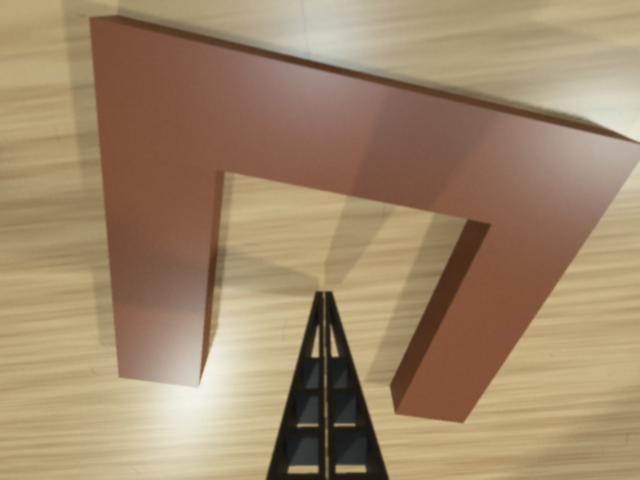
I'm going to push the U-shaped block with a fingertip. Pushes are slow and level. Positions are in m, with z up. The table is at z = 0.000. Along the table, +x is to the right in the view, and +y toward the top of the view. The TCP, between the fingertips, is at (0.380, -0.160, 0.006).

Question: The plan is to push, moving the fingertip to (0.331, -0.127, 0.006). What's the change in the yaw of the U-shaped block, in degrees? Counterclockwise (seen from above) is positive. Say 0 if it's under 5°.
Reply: -7

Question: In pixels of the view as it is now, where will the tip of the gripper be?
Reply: (158, 214)
